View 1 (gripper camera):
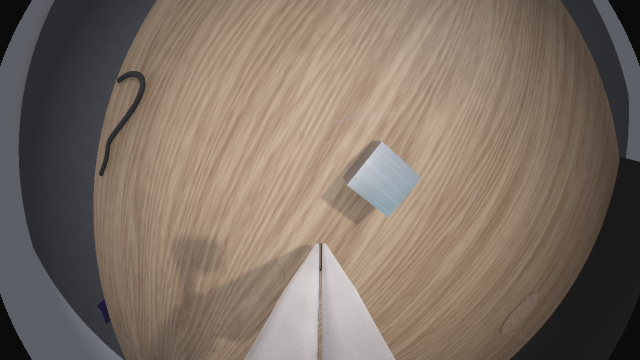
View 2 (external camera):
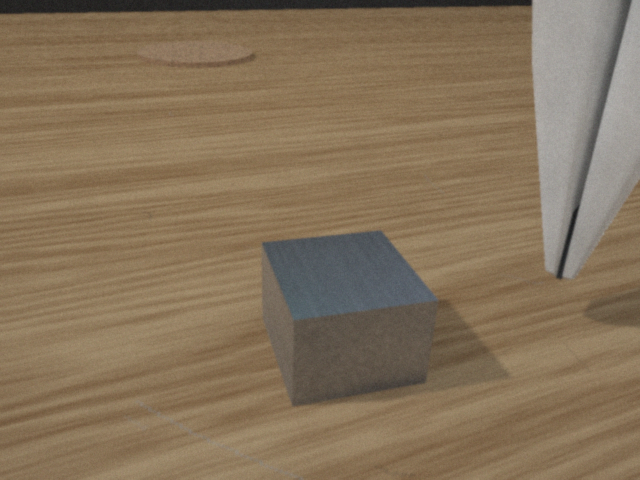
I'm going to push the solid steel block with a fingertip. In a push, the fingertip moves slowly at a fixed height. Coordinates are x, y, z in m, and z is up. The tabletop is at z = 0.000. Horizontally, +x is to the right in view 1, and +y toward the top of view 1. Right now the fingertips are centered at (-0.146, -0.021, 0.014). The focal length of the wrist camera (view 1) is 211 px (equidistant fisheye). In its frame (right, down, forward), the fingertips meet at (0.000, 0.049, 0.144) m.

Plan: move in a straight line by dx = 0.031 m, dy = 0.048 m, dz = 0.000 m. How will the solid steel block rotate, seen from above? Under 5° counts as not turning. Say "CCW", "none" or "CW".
CW

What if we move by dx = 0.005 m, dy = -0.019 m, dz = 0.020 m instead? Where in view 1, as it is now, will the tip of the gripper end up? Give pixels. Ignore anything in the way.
(328, 287)

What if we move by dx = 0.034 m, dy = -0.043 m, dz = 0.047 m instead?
(372, 336)
